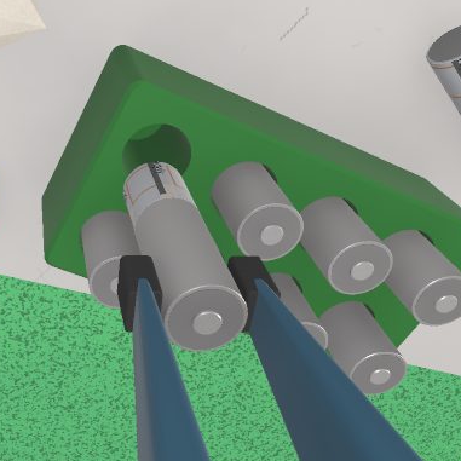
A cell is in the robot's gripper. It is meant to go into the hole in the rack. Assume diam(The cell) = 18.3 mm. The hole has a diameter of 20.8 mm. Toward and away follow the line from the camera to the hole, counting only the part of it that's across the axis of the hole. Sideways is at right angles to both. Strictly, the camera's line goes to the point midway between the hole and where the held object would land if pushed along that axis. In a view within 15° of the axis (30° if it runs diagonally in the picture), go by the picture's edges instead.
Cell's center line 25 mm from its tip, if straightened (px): (168, 229)
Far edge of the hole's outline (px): (167, 185)
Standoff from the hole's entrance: 2.1 mm
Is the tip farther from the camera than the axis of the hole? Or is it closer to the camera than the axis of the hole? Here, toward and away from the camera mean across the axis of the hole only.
Farther
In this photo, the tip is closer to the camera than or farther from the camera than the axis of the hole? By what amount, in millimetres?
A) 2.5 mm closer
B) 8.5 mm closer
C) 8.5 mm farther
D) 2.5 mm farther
C
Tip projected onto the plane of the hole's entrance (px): (151, 186)
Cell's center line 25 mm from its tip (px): (169, 229)
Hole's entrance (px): (156, 156)
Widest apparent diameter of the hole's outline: 71 px
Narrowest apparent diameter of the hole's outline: 62 px
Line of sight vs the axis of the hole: 25.6 degrees
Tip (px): (152, 189)
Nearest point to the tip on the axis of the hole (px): (157, 159)
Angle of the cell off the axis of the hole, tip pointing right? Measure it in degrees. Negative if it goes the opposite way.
-0.6
